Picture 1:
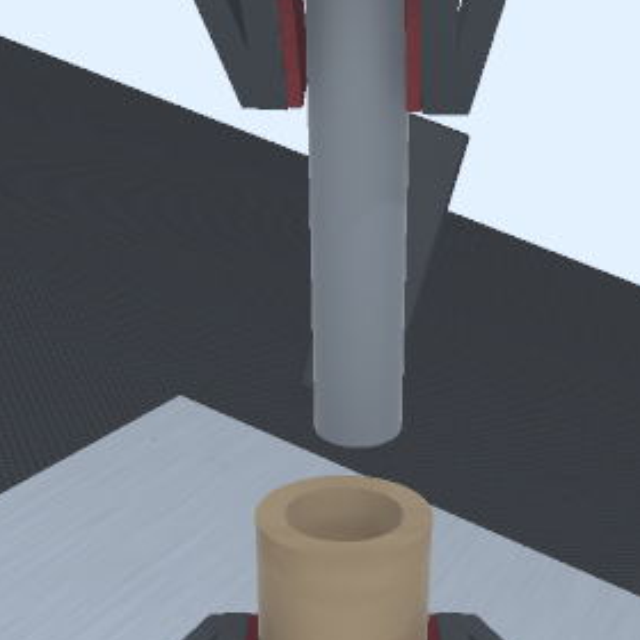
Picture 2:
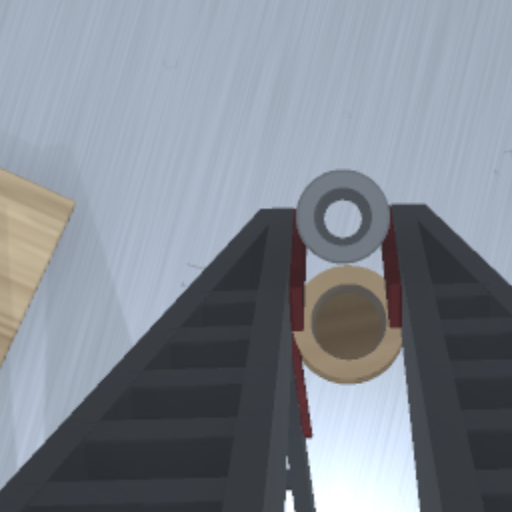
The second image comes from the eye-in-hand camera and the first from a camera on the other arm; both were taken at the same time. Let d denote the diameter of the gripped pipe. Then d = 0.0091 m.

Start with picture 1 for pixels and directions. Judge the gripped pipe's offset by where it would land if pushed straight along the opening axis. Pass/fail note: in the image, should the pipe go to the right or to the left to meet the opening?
To the left
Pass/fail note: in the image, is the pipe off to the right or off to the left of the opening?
Off to the right
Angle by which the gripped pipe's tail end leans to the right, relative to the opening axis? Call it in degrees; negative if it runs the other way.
-0.8
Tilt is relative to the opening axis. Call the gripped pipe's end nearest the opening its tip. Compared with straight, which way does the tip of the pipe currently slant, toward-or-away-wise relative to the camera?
Away from the camera
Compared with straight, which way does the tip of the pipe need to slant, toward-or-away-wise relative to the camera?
Toward the camera
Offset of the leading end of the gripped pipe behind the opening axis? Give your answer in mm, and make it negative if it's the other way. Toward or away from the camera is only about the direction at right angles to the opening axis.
15
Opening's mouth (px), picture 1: [344, 513]
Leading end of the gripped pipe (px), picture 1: [358, 424]
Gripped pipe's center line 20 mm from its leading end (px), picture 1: [358, 239]
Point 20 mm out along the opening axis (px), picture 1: [346, 309]
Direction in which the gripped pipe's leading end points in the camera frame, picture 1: [0.01, 0.77, 0.64]
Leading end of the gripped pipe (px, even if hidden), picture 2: [342, 218]
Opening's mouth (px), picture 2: [348, 321]
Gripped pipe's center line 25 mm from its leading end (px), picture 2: [342, 218]
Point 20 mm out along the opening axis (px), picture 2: [349, 317]
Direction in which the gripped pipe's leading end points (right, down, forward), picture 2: [0.02, -0.03, 1.00]
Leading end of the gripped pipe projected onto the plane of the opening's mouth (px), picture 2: [343, 220]
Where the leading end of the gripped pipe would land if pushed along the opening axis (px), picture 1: [357, 447]
